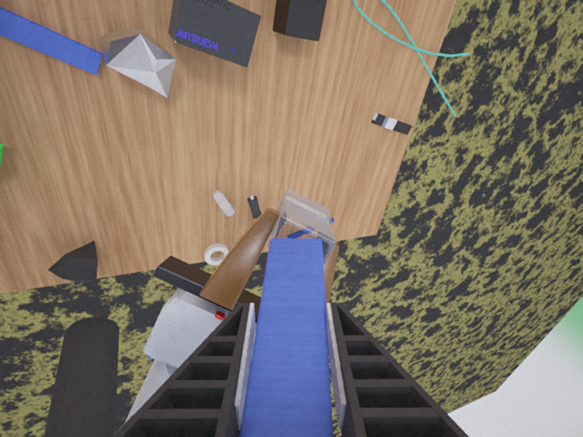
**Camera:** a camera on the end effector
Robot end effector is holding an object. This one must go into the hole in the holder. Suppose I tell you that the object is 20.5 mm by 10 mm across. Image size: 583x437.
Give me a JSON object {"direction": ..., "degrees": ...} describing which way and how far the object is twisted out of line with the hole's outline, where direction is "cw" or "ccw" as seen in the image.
{"direction": "ccw", "degrees": 27}
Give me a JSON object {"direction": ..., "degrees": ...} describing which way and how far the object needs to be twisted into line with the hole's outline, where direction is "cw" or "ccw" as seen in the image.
{"direction": "cw", "degrees": 27}
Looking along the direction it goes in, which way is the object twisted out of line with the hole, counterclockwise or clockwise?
It's twisted 27° counterclockwise out of line.
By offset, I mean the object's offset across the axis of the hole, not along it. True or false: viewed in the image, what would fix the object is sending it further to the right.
True
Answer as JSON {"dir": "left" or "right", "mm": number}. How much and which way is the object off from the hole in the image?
{"dir": "left", "mm": 2.1}
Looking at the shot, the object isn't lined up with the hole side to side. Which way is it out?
Left
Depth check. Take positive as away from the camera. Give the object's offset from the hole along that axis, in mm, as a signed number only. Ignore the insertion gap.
-1.1
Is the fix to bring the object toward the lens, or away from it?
Away from the lens, 1.1 mm.
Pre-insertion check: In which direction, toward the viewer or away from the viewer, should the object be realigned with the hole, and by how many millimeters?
Away from the viewer, 1.1 mm
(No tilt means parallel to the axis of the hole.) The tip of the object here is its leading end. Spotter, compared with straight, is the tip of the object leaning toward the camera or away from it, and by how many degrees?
Toward the camera, 19°
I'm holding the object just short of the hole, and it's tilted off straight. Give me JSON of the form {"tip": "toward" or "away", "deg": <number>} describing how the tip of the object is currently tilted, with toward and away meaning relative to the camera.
{"tip": "toward", "deg": 19}
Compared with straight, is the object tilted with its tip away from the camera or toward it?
It's tilted with its tip toward the camera.
